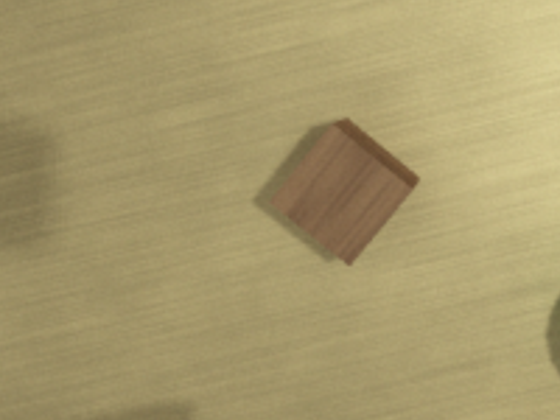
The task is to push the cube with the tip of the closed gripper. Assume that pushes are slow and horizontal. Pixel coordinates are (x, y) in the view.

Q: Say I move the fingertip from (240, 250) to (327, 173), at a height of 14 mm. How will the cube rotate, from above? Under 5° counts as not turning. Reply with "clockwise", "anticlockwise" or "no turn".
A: clockwise
